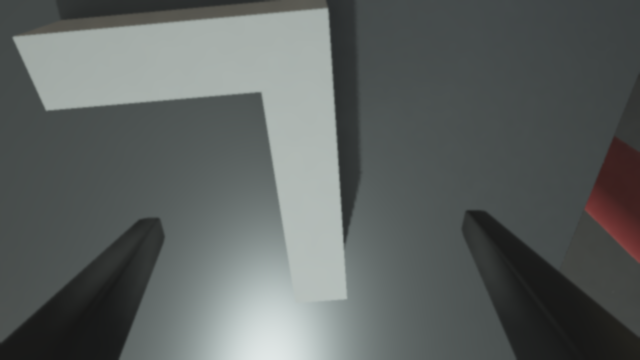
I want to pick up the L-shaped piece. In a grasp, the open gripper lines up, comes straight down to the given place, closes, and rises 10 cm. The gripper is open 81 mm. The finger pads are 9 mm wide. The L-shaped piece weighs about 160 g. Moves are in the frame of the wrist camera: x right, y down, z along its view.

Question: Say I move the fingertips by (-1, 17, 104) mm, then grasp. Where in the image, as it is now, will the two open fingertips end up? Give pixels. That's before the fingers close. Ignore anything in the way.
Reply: (237, 236) and (391, 232)

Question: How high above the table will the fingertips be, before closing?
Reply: 7 mm

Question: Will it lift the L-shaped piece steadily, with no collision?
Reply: Yes
